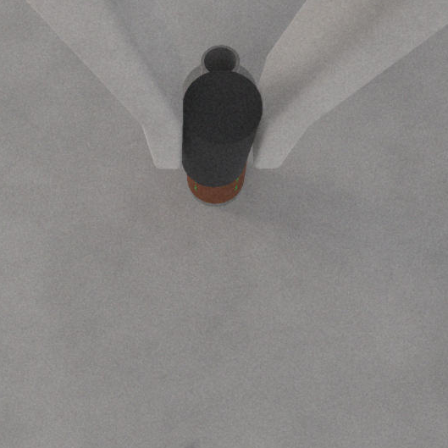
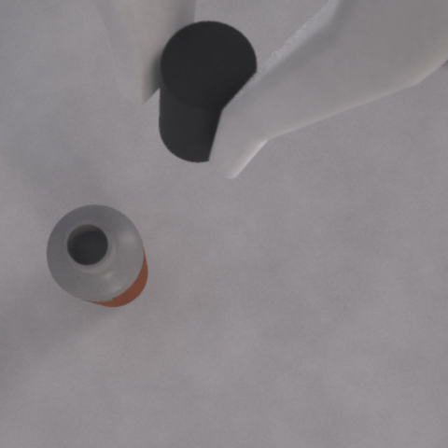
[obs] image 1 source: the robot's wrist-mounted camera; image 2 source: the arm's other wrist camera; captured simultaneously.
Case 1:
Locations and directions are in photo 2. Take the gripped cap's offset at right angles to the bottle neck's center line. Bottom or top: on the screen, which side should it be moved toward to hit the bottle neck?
bottom
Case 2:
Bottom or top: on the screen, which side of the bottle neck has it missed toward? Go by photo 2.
top
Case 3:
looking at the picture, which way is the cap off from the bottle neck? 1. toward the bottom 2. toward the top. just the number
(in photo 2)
2
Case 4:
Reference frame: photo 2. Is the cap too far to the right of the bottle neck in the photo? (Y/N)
Y
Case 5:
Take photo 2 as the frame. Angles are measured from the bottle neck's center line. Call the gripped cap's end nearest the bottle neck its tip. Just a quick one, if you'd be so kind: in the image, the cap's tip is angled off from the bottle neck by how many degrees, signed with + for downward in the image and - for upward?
+5.6°
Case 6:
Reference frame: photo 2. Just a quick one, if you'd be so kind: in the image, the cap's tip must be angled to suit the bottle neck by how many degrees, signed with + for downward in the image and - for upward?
-5.6°
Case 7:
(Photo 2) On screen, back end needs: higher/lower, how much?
Lower, 5.6°
